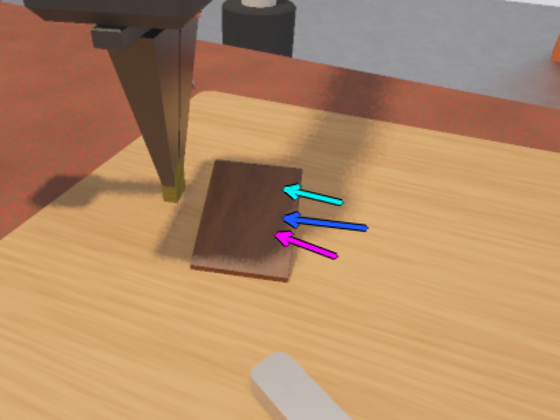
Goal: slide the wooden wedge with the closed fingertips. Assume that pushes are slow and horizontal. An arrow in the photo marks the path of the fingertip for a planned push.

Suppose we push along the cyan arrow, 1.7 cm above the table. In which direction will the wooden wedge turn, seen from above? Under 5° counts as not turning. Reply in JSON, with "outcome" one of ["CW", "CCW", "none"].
{"outcome": "CCW"}
